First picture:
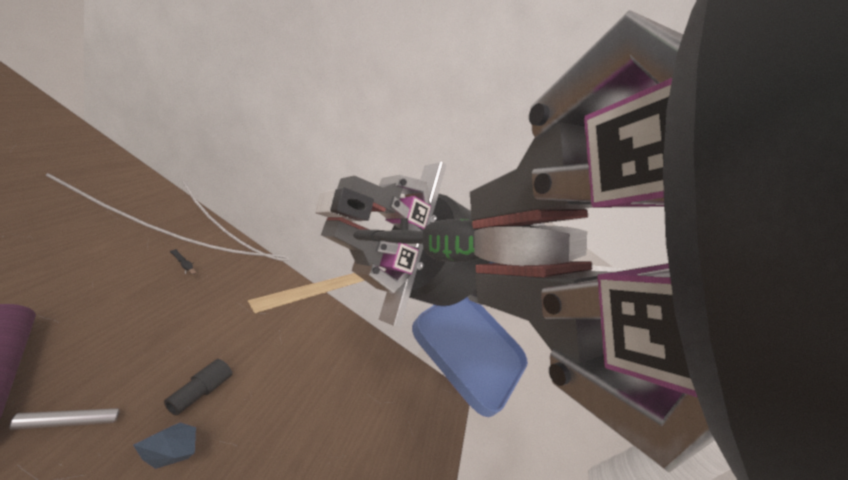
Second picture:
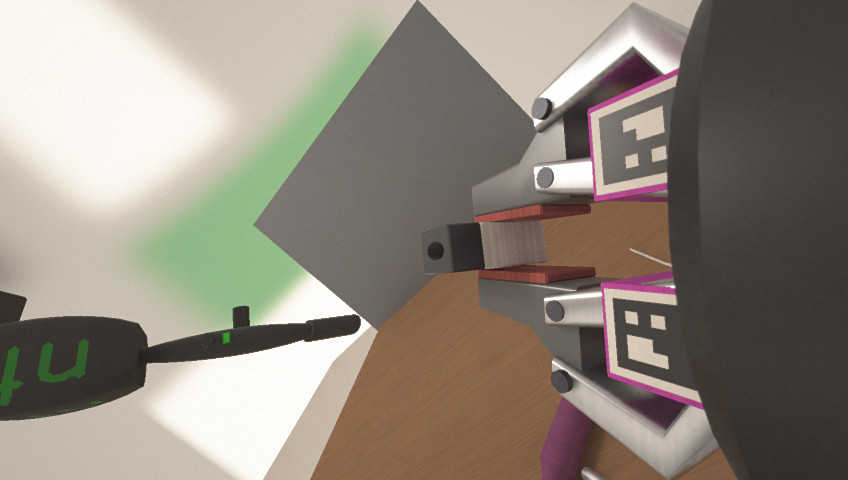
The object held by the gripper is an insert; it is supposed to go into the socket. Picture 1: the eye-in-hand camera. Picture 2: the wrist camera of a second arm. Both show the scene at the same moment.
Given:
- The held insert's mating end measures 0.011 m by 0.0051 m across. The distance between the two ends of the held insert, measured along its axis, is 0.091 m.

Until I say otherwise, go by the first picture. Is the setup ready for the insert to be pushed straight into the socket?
Not yet. Tilt the insert's rear end 12.0° toward the viewer, pivoting on its leading end. Turn it 16.9° clockwise, as seen from its rear end. Move the insert 14.9 mm toward the top of the picture and 10.3 mm away from the viewer. Then slide it straight in.
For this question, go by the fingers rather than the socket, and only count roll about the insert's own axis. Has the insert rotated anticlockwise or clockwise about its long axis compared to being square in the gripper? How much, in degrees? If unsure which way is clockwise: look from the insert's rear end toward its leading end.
1.3° anticlockwise
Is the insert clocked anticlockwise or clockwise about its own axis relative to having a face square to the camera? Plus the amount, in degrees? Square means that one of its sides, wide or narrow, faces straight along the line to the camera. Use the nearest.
4.4° anticlockwise
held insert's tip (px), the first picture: (362, 234)
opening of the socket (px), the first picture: (356, 204)
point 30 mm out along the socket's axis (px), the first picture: (387, 200)
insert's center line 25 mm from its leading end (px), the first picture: (402, 236)
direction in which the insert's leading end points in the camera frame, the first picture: [-0.78, -0.04, 0.63]
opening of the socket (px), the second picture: (434, 251)
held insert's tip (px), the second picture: (353, 324)
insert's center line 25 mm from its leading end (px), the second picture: (247, 340)
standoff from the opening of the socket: 23.8 mm
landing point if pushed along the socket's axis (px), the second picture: (434, 311)
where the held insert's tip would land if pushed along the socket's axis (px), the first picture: (340, 234)
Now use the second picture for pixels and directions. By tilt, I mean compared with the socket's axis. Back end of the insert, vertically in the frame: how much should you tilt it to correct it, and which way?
1.7°, down
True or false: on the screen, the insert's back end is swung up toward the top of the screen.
True
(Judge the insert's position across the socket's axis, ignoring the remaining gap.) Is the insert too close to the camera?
No.
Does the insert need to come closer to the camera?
Yes.
